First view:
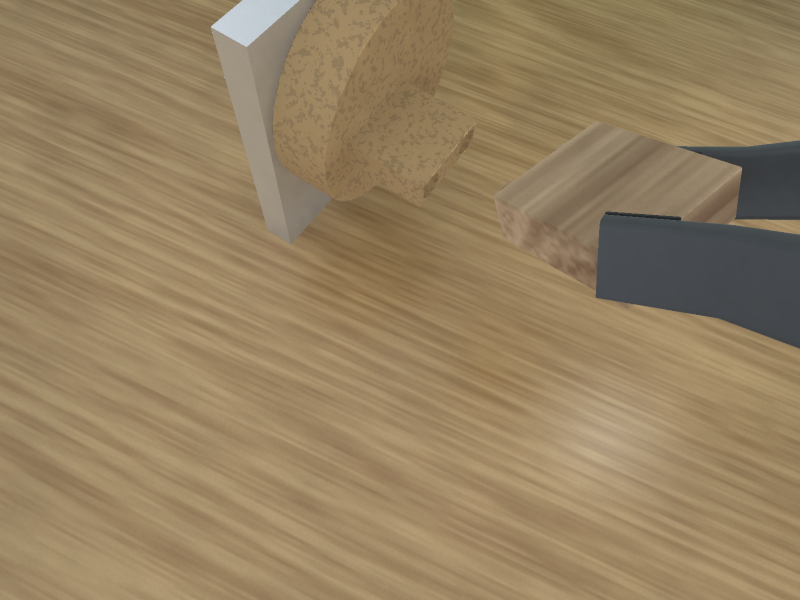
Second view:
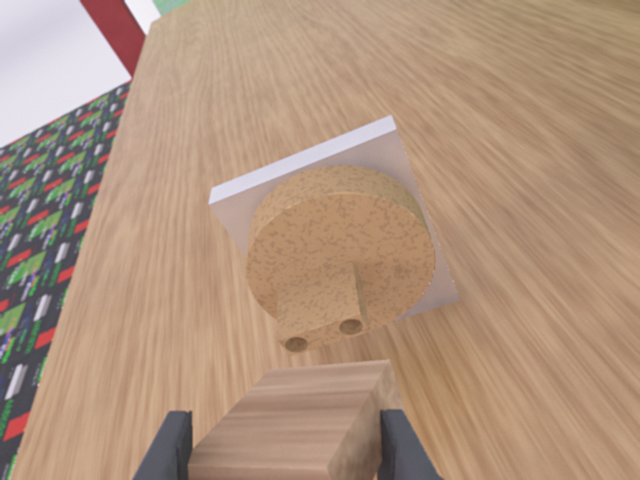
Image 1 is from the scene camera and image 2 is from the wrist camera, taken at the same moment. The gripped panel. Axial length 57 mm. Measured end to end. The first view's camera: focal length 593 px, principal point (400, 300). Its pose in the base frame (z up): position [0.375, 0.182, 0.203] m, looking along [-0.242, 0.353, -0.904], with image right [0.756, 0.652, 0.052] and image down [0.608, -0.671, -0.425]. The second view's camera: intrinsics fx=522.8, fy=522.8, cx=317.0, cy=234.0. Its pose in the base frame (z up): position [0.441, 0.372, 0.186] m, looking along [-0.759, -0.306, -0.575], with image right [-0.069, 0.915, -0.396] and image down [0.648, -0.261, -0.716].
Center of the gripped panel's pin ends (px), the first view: (534, 173)
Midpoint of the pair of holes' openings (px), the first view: (449, 163)
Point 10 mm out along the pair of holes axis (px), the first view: (473, 177)
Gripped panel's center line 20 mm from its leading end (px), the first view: (580, 193)
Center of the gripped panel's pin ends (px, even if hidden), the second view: (341, 378)
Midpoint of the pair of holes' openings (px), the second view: (323, 336)
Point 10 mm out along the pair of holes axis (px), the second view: (324, 355)
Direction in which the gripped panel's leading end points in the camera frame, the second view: [0.41, -0.28, 0.87]
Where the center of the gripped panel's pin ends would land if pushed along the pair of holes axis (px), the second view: (335, 318)
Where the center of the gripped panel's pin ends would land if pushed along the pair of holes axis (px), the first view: (464, 134)
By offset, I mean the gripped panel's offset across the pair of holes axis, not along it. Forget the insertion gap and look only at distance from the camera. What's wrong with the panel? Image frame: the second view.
Too close to the camera.
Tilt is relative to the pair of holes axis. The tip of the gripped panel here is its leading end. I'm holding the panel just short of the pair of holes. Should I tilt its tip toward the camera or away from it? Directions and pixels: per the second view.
Toward the camera.
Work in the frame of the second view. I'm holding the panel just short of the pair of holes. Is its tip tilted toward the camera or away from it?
Away from the camera.
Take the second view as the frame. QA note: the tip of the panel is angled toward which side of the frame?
Right
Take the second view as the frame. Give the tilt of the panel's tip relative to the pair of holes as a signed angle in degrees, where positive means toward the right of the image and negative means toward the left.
+25°
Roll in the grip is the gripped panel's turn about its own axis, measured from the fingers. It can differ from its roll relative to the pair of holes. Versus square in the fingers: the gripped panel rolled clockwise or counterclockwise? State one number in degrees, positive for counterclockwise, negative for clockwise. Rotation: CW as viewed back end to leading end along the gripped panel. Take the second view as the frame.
21
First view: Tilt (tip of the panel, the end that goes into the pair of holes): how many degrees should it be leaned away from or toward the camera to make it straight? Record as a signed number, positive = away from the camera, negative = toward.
-33°
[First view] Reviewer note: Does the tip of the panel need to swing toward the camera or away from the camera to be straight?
The tip needs to swing 33° toward the camera.
